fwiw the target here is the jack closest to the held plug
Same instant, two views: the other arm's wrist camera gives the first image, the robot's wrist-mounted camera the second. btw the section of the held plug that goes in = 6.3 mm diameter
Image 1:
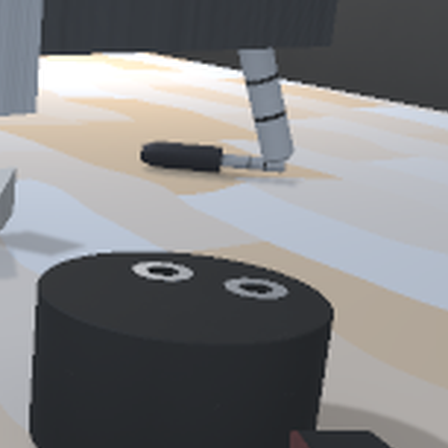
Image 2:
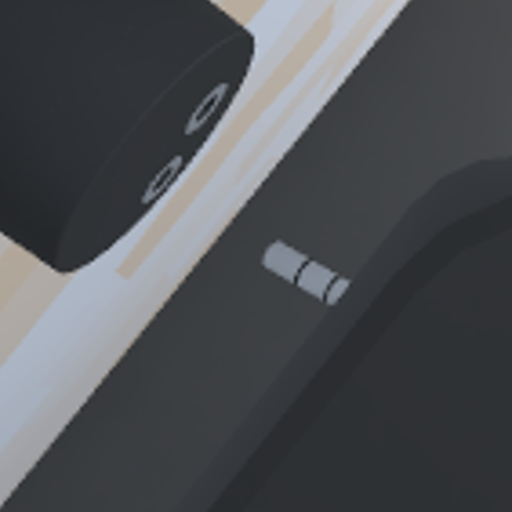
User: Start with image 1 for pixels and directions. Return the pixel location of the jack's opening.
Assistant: [256, 288]
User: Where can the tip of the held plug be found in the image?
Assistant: [279, 158]
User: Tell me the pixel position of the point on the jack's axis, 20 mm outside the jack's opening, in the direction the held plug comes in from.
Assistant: [268, 193]
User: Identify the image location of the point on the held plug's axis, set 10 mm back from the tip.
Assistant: [268, 111]
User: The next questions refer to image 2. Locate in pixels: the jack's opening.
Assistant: [162, 179]
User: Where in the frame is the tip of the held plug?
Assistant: [269, 252]
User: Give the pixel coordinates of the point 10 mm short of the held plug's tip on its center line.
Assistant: [306, 273]
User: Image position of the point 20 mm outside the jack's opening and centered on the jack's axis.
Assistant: [240, 236]
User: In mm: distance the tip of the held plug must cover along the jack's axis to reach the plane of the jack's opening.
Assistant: 26.7 mm
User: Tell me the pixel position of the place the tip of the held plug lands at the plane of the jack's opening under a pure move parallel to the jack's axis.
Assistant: [167, 177]
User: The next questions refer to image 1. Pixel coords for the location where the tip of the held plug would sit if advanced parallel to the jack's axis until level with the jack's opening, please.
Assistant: [262, 285]
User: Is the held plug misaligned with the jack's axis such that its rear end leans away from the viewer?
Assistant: no
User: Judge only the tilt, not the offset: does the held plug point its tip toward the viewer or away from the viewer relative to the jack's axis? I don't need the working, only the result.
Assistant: away
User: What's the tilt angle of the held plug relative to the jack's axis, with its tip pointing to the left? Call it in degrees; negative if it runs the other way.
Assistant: -18.2
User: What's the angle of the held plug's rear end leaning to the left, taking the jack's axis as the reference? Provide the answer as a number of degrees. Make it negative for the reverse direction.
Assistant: 18.2
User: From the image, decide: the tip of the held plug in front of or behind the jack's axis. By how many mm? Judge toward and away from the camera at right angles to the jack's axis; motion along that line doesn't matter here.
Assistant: 2.4 mm behind
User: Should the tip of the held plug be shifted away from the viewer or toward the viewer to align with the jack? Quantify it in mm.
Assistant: 2.4 mm toward
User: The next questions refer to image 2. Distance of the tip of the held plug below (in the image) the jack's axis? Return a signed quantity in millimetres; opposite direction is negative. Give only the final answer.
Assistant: -0.9
